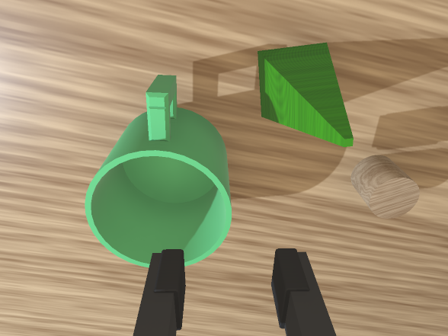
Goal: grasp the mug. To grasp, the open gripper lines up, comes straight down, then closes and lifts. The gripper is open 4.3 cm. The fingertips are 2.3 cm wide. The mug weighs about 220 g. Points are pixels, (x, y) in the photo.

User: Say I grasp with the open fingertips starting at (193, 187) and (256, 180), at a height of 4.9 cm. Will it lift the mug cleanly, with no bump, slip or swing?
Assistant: Yes
